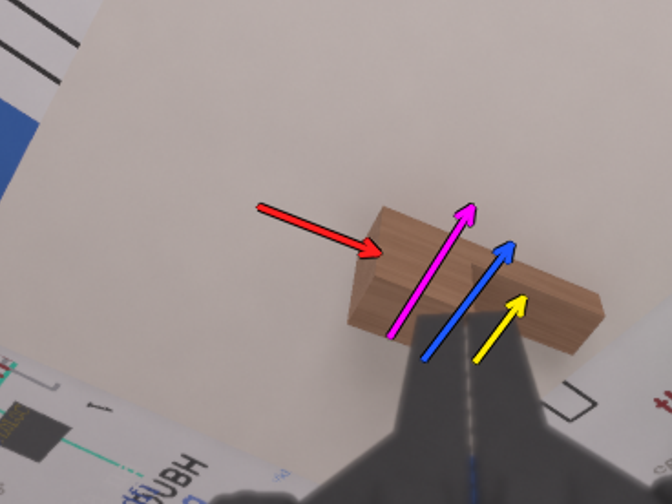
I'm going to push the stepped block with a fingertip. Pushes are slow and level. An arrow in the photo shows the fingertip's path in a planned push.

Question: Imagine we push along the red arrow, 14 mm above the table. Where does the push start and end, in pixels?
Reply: From (259, 207) to (377, 253)

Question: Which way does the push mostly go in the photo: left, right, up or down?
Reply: right

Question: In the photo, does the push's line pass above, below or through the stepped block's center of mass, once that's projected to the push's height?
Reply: Through it

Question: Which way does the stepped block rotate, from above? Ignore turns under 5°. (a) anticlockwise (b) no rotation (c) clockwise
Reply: b
